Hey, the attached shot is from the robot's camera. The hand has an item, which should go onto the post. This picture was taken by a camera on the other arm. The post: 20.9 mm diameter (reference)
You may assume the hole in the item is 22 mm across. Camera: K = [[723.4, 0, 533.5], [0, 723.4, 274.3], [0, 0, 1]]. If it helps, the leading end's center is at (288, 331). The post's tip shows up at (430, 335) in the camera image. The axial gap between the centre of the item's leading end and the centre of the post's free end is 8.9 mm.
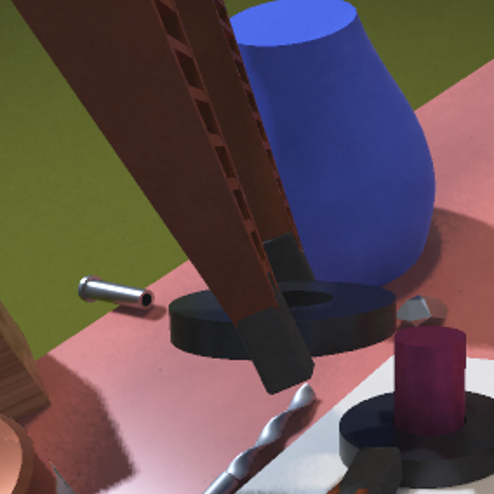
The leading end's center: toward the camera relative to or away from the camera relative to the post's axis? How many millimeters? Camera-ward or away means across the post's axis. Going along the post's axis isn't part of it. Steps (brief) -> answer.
Leading end at (288, 331), post at (430, 335)
Gap along the axis ≈ 8.9 mm
Pushed straight on, it lands at (290, 366)
Its miss has a component of 25.4 px toward the camera
Scale that way ≈ 1.15 px/mm
Offset = 25.4 / 1.15 = 22.1 mm
Final answer: 22.1 mm toward

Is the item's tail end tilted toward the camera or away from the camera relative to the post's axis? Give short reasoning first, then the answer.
If it were straight, the item would be seen about 74° from end-on
It's seen about 77° from end-on
Its tail end leans 77 - 74 = 3° away from the camera, so its leading end points toward the camera
Final answer: away
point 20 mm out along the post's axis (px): (430, 268)
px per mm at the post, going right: 3.5
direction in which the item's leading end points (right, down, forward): [-0.02, 0.99, 0.16]
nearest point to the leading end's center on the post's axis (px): (430, 306)
